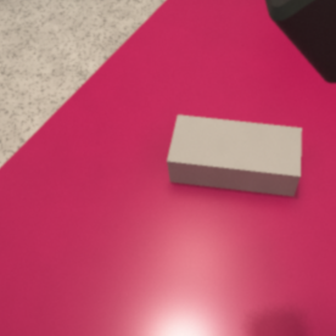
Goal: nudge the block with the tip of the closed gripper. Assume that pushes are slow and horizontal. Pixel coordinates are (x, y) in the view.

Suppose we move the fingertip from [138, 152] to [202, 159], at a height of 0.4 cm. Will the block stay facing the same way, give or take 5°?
Yes
